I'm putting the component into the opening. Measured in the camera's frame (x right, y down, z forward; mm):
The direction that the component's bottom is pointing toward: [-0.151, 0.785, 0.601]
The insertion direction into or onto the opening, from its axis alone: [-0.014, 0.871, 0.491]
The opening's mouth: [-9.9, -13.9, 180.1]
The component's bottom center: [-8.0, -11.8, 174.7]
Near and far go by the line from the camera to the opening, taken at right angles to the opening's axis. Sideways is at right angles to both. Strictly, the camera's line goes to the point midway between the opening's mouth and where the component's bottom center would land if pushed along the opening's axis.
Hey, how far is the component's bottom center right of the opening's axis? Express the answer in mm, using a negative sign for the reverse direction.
1.6
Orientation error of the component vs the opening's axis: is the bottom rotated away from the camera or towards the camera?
away
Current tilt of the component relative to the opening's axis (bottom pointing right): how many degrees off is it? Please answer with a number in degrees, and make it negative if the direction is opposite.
-7
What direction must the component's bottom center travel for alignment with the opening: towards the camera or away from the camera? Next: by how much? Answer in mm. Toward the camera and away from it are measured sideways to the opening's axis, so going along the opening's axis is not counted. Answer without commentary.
5.8 mm away
